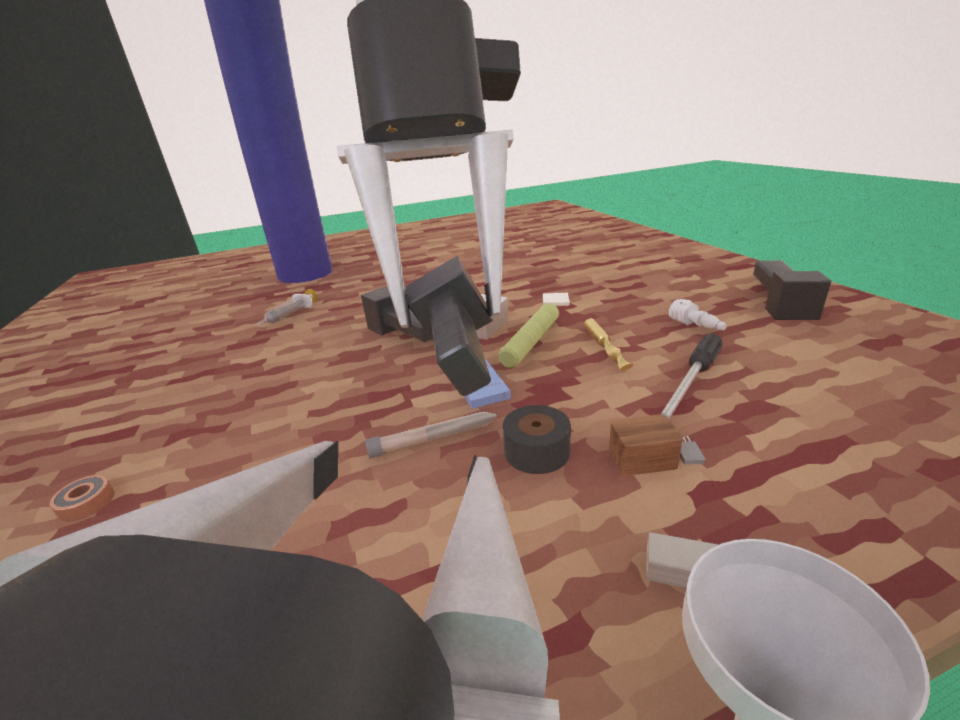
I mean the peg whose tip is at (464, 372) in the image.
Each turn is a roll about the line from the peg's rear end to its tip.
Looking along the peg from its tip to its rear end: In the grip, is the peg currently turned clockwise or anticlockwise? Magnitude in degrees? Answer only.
25 degrees anticlockwise
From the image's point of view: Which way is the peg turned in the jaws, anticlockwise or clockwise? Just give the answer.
anticlockwise
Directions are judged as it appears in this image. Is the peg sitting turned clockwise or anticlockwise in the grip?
anticlockwise
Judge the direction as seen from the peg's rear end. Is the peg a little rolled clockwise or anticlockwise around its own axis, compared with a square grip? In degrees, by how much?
25 degrees clockwise
